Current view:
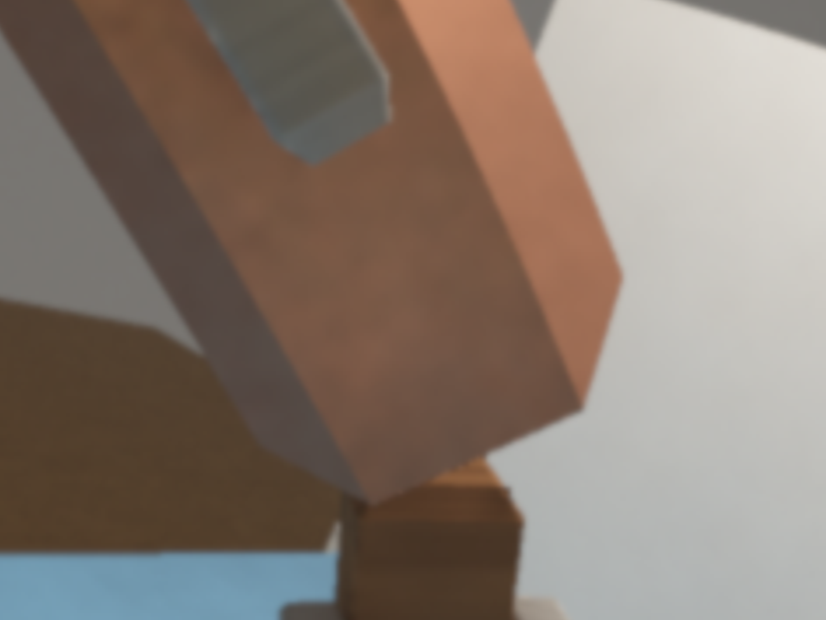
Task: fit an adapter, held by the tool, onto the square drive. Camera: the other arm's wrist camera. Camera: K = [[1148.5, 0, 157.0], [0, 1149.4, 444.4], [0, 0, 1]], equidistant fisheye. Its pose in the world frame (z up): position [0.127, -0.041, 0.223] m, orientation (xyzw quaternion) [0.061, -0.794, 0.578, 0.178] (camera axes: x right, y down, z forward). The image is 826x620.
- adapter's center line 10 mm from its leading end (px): [384, 248]
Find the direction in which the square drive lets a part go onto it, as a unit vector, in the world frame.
[-0.35, 0.03, -0.94]
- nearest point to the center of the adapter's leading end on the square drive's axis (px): [440, 350]
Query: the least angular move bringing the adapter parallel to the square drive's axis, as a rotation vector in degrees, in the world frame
[8, -32, -4]
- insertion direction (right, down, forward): [0.00, 0.95, 0.30]
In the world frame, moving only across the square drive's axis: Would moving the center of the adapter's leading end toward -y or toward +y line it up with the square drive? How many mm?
4.8 mm -y
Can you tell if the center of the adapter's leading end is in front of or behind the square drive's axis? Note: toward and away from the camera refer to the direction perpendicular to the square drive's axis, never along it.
in front
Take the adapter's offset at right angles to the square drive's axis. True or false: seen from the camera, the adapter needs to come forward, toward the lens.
False
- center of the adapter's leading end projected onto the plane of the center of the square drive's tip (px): [433, 488]
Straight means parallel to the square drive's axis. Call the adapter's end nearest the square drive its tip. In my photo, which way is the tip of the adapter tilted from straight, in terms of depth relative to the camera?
Away from the camera
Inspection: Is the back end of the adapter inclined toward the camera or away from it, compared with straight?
The back end is inclined 21° toward the camera.
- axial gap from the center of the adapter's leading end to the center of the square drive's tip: 9.1 mm
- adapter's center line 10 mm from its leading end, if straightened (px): [451, 223]
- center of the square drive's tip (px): [431, 466]
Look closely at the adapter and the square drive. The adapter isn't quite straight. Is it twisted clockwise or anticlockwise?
clockwise
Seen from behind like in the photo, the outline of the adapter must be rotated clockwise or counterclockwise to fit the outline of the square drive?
counterclockwise
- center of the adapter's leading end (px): [442, 365]
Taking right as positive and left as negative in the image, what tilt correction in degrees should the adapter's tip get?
-26°
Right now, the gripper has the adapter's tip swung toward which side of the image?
Right
